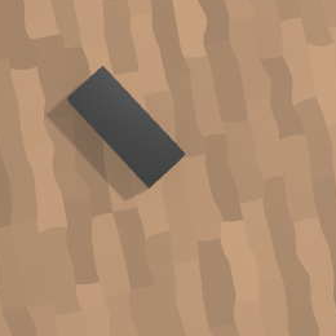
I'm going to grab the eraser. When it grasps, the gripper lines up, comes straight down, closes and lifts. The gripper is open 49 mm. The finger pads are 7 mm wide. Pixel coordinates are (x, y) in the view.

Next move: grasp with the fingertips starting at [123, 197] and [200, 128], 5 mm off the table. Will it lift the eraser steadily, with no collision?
Yes.
